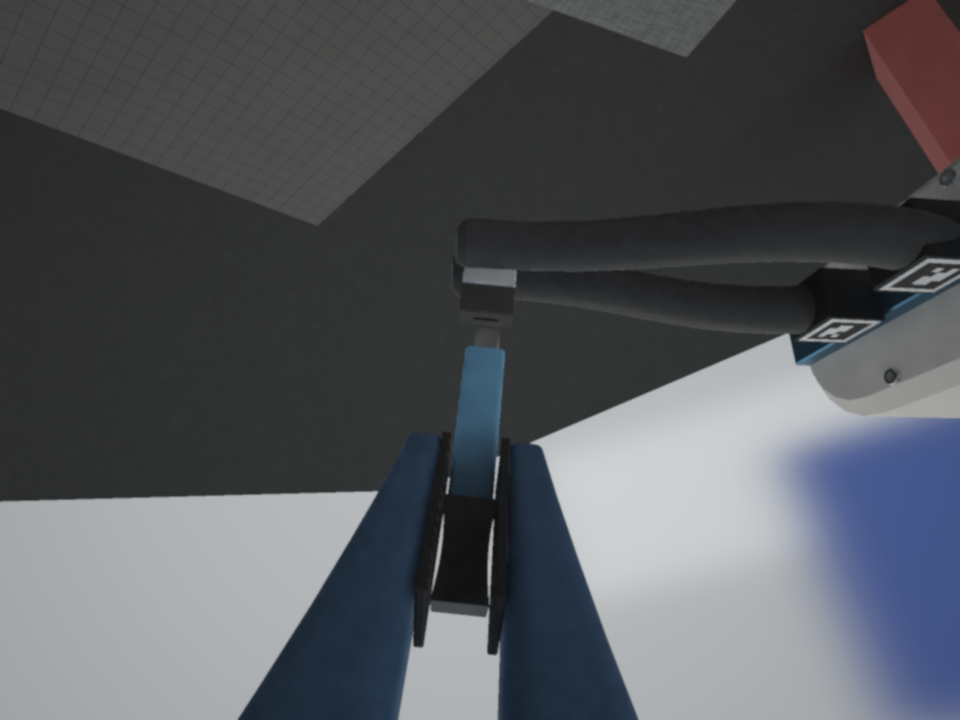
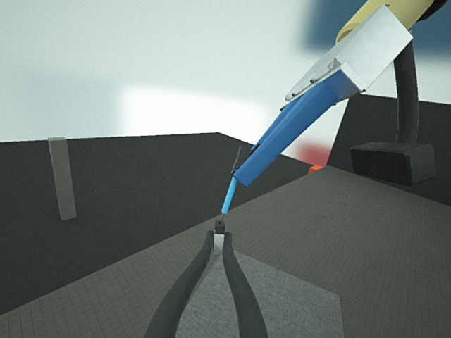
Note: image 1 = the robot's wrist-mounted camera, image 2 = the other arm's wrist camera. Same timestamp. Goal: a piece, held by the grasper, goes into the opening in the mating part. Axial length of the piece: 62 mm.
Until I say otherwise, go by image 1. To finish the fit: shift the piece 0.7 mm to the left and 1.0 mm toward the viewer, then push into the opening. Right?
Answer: Not yet. That move goes the wrong way. Swing the piece's rear end 13° away from the viewer, pivoting on its leading end. Shift the piece 0.7 mm to the left and 1.0 mm away from the viewer. Then push it straight in.
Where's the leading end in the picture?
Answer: (487, 330)
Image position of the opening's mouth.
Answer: (485, 319)
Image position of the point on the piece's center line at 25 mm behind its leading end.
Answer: (477, 423)
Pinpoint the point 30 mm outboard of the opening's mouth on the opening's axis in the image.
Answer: (473, 441)
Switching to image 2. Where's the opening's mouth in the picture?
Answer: (219, 222)
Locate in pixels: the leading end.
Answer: (221, 219)
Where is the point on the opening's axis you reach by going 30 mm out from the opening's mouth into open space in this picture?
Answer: (223, 187)
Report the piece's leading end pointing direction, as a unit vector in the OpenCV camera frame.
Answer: [-0.32, 0.95, 0.01]
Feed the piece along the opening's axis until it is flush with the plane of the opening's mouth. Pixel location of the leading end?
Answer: (221, 223)
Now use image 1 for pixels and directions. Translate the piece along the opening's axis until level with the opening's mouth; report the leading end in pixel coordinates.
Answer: (488, 317)
